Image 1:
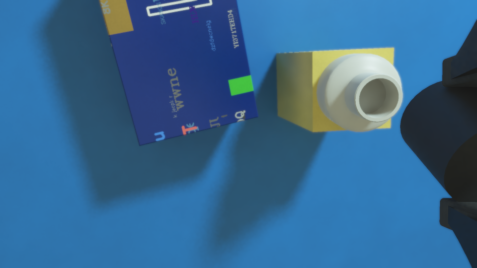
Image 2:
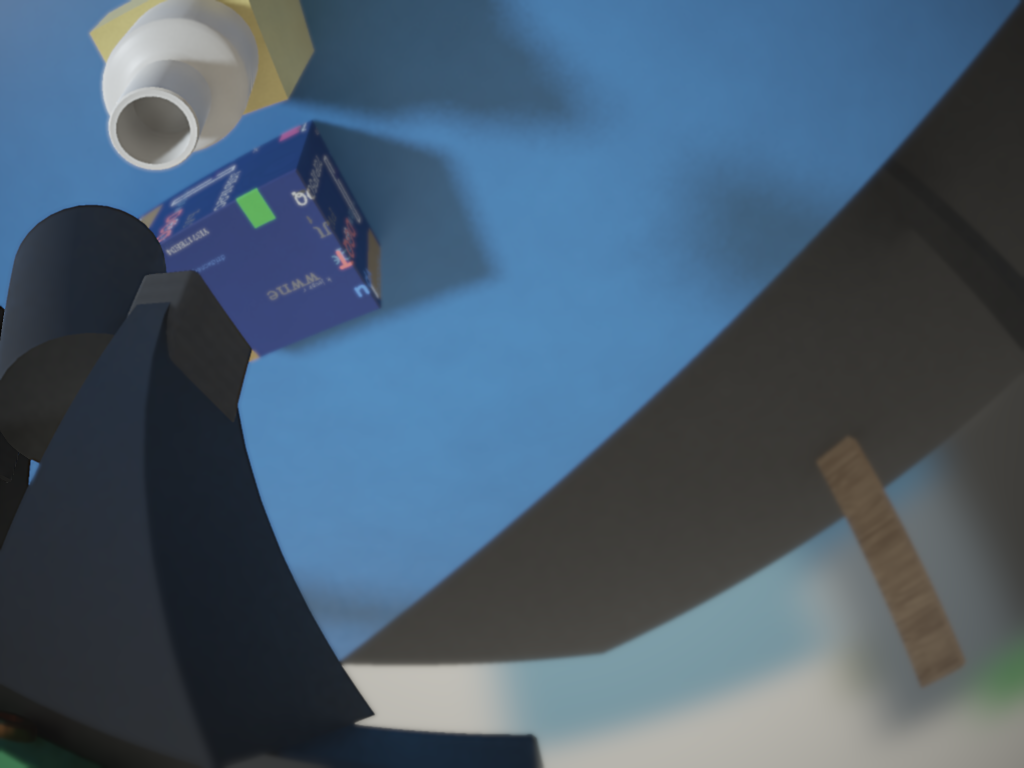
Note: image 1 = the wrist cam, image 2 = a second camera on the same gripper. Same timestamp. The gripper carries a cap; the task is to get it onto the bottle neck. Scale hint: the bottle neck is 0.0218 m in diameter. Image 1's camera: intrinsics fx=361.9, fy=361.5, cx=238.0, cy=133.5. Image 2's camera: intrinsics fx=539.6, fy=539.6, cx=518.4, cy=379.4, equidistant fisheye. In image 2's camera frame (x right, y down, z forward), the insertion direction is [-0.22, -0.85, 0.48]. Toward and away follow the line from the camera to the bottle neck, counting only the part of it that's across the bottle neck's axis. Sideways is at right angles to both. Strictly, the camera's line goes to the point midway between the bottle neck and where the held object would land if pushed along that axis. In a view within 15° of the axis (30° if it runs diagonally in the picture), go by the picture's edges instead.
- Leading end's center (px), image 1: (441, 117)
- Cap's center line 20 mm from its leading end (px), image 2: (88, 369)
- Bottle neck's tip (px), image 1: (378, 98)
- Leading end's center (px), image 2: (88, 276)
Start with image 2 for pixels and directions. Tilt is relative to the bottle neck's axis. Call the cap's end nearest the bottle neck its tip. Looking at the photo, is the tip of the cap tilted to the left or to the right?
To the left.
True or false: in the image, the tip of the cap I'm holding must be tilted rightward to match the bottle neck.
True
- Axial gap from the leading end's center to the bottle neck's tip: 44.6 mm
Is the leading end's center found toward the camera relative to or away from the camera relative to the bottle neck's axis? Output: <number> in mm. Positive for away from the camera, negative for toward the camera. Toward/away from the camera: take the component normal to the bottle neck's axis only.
-1.9
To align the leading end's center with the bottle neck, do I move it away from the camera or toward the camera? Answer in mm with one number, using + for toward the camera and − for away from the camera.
-1.9
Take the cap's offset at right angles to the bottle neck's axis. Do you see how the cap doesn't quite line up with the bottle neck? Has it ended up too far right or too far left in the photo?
It's ended up too far left.
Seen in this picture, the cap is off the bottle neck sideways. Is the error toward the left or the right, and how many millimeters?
Toward the left, 0.9 mm
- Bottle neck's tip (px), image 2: (152, 131)
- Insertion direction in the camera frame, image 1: [-0.03, -0.21, 0.98]
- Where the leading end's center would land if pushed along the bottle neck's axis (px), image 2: (152, 123)
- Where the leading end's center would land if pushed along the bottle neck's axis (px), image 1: (383, 100)
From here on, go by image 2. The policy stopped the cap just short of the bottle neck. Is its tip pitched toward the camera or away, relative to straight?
Its tip is pitched away from the camera.
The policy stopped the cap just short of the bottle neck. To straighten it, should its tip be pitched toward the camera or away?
Its tip should be pitched toward the camera.
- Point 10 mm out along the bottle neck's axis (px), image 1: (388, 101)
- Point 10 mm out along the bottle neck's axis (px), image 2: (140, 158)
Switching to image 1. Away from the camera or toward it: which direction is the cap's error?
Away from the camera.
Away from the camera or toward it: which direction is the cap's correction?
Toward the camera.
